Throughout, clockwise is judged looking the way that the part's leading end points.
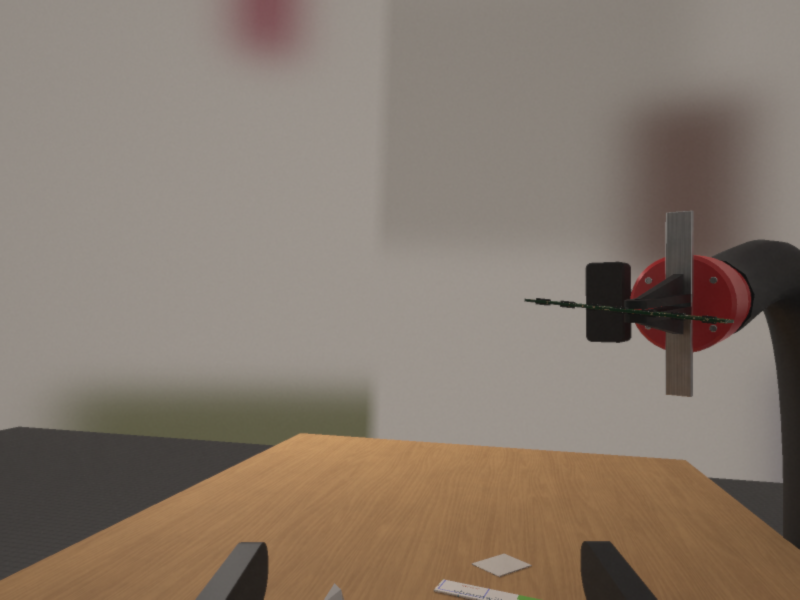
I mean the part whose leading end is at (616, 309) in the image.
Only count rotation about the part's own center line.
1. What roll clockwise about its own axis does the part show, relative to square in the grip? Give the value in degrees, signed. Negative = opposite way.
-5.4
